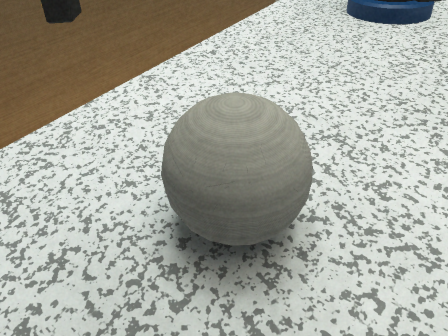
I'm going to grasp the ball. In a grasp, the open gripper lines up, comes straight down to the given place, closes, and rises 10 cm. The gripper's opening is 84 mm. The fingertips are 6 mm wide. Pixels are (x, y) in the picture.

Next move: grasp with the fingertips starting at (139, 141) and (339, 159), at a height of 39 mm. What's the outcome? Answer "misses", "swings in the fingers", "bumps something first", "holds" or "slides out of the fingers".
holds
